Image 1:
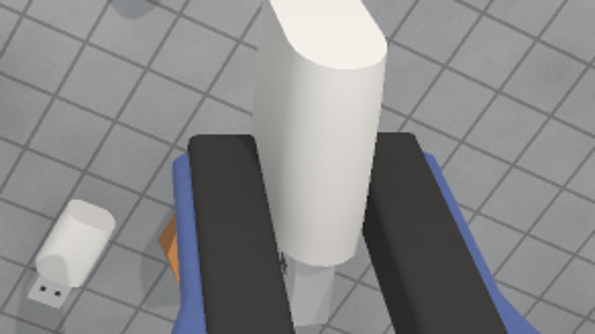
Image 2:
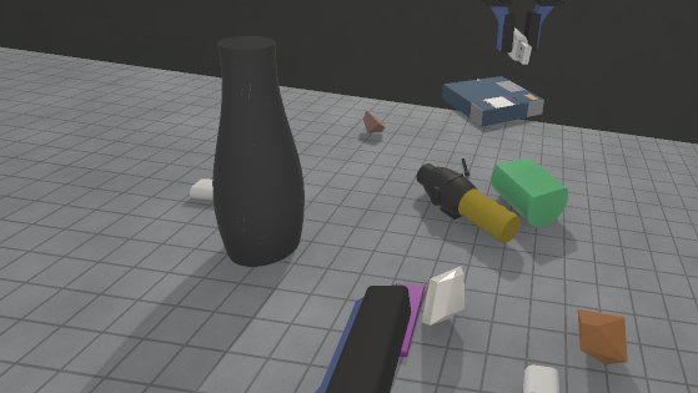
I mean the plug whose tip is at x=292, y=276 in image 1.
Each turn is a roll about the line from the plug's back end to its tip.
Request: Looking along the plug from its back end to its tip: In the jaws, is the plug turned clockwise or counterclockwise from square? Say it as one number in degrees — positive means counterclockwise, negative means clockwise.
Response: +6
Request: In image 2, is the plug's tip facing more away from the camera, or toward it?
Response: toward
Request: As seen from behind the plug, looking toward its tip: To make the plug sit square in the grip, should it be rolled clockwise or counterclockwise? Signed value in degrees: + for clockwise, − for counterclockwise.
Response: +6
